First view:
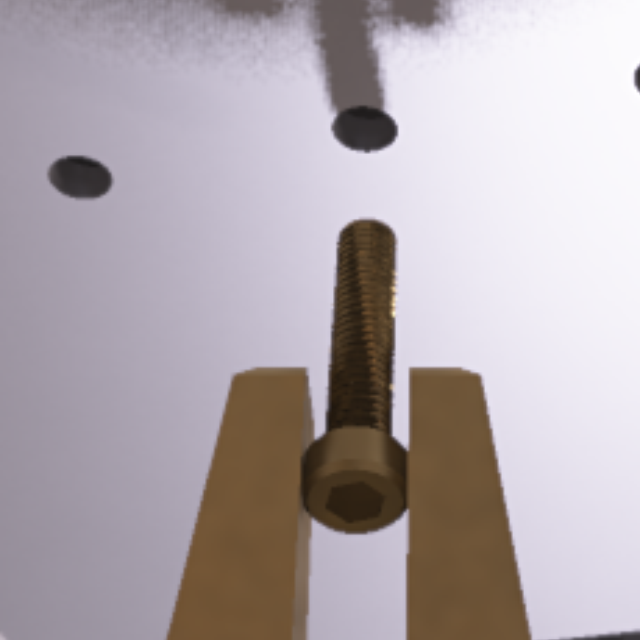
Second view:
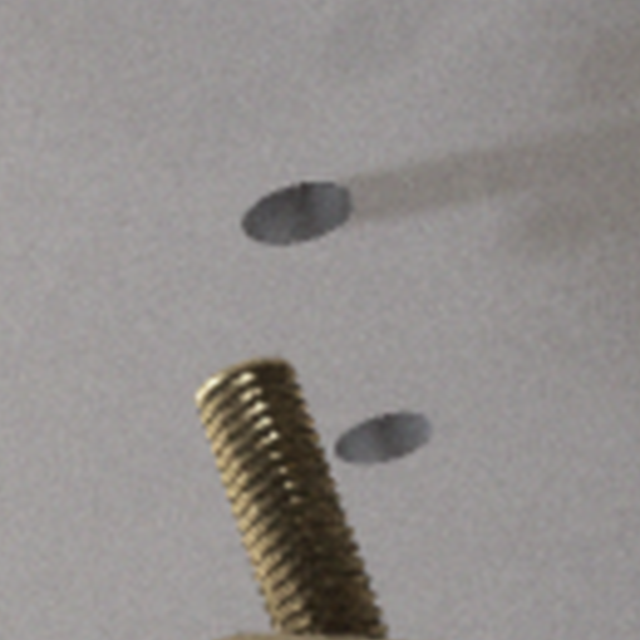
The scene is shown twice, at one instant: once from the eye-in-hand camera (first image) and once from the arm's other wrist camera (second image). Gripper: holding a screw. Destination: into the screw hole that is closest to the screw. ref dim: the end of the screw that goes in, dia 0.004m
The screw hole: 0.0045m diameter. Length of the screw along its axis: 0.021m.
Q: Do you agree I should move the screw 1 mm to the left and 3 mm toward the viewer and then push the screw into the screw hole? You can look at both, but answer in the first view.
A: Not yet. Tilt the screw's rear end 7° away from the viewer, pivoting on its tip. Then make that move, and push it straight in.
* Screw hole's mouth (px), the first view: (364, 129)
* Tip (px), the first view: (367, 239)
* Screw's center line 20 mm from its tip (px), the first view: (355, 489)
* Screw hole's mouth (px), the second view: (298, 213)
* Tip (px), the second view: (243, 381)
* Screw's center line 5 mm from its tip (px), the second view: (285, 502)
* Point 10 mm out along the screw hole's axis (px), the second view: (356, 446)
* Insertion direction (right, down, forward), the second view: [-0.24, -0.75, 0.62]
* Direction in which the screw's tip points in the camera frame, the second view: [-0.35, -0.76, 0.55]
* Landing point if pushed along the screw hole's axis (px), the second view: (210, 234)
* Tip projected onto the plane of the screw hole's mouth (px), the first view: (374, 164)

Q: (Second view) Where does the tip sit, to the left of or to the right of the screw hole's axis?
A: Left

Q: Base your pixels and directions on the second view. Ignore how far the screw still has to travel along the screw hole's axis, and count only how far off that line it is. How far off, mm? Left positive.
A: 3 mm

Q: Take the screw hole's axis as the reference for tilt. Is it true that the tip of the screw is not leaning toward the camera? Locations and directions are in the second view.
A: No
